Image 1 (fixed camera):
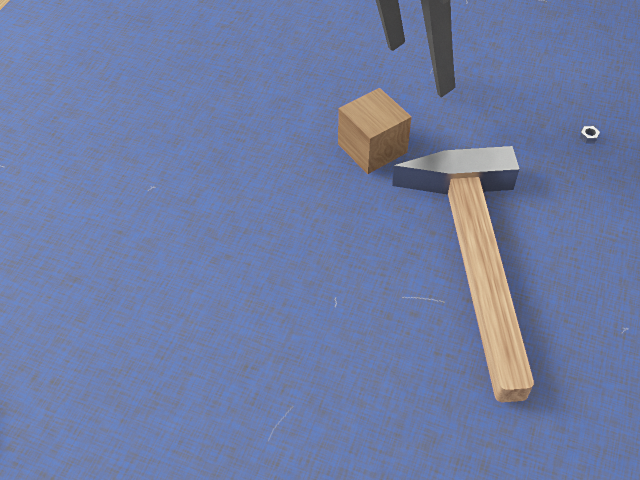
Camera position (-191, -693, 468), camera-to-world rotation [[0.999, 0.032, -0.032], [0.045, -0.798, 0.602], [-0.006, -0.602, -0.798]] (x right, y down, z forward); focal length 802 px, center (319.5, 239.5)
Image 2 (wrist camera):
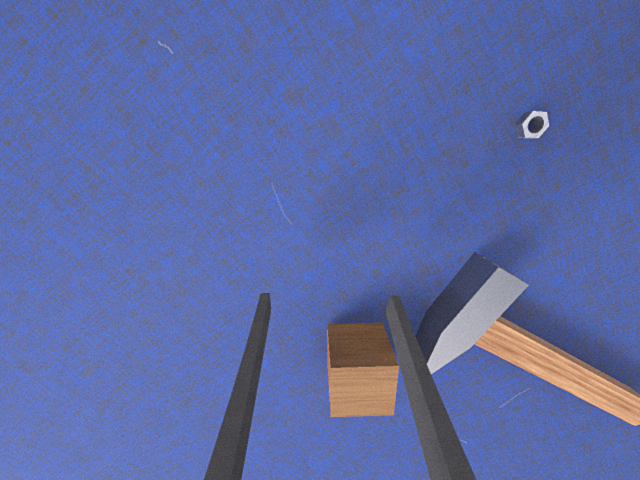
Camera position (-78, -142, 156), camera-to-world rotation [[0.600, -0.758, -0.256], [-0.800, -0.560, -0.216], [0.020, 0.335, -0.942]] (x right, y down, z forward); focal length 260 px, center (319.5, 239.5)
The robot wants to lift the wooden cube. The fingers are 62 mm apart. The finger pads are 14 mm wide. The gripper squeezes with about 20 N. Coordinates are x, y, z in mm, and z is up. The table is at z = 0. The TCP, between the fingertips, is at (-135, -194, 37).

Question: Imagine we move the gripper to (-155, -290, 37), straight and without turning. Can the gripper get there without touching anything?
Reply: No

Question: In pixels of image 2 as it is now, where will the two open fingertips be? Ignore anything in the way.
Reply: (382, 402) and (479, 403)

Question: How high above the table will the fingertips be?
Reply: 37 mm

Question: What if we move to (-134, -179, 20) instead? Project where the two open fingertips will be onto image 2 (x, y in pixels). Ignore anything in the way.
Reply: (255, 270) and (362, 273)

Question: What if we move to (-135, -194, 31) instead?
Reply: (272, 294) and (384, 296)

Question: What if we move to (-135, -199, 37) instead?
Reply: (279, 306) and (395, 308)

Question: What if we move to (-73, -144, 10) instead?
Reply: (264, 140) and (382, 144)

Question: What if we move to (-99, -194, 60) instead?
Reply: (311, 268) and (460, 272)

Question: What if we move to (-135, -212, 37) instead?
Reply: (299, 318) and (412, 319)

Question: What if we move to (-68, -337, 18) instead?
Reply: (517, 324) and (610, 326)

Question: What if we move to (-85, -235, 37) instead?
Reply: (393, 274) and (511, 276)
